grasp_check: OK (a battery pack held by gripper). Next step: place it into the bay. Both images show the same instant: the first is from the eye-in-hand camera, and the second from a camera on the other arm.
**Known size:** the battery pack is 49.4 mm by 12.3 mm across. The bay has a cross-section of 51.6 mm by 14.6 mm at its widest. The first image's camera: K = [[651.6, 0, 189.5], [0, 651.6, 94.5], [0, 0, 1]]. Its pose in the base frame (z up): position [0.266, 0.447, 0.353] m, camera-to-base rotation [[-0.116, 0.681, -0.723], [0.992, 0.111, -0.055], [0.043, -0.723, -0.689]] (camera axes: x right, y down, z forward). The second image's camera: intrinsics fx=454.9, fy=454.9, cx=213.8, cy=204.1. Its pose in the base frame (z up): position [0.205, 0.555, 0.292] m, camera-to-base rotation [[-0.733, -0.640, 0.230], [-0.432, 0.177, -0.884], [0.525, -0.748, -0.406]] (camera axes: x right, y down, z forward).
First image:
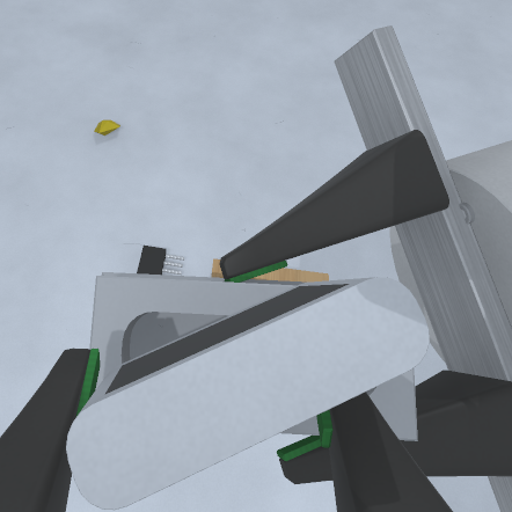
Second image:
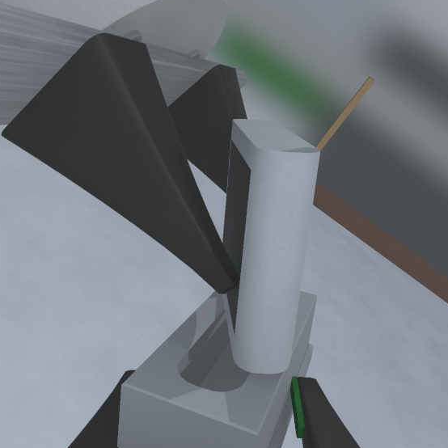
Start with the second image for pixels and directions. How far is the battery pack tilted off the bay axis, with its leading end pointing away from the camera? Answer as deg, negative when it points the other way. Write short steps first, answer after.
Leading end at (248, 311)
30 mm back along its center line: (260, 200)
If it were straight, that would be at (264, 199)
The difference has a component of 1.4 px towards the camera
At about 0.93 px/mm, that's 1.4 / 0.93 = 1.5 mm
Its rear end leans asin(1.5 / 30) = 3° that way, so its leading end points away from the camera
Answer: 3
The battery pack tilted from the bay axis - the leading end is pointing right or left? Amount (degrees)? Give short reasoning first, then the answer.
Leading end at (248, 311)
30 mm back along its center line: (260, 200)
If it were straight, that would be at (264, 199)
The difference has a component of 3.6 px left
At about 4.19 px/mm, that's 3.6 / 4.19 = 0.9 mm
Its rear end leans asin(0.9 / 30) = 2° that way, so its leading end points right
Answer: right, 2°
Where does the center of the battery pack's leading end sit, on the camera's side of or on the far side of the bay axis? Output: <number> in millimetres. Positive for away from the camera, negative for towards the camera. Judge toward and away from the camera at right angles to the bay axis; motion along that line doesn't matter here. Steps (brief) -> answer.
Leading end at (248, 311), bay at (241, 329)
Gap along the axis ≈ 2.2 mm
Pushed straight in, it lands at (247, 319)
Its miss has a component of 10.4 px away from the camera
Scale that way ≈ 1.93 px/mm
Offset = 10.4 / 1.93 = 5.4 mm
Answer: 5.4
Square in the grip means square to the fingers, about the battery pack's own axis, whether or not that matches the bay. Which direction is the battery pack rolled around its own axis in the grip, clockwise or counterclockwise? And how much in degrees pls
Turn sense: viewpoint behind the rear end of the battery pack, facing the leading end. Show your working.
Across its leading end, its midline runs from (225, 311) to (272, 312)
Square in the fingers, that would run from (226, 306) to (272, 317)
So it's rolled about 25° counterclockwise
Answer: counterclockwise, 25°
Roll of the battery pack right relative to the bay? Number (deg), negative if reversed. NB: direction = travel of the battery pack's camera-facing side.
25
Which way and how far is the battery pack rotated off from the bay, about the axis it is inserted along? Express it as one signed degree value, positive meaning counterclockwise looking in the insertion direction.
+25°
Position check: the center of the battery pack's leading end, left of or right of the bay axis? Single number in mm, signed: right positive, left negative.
1.3
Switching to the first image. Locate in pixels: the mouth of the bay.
(250, 355)
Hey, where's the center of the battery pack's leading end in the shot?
(223, 354)
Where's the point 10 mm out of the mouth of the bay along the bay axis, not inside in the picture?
(254, 359)
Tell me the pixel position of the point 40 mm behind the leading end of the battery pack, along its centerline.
(247, 380)
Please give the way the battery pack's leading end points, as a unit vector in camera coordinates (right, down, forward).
[-0.04, 0.29, 0.96]
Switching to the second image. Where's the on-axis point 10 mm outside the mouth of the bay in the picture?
(246, 292)
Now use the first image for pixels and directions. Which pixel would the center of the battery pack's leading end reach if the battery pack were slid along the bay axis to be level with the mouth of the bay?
(222, 353)
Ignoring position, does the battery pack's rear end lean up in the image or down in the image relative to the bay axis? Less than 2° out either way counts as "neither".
neither
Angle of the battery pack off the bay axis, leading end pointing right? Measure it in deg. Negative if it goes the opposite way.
-3
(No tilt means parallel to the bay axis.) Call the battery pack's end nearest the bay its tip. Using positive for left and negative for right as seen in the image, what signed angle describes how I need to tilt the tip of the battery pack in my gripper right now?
-3°
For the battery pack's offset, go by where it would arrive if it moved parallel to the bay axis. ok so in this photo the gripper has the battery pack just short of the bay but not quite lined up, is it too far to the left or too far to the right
too far to the left
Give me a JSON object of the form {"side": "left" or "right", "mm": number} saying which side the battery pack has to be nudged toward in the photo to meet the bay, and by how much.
{"side": "right", "mm": 5.5}
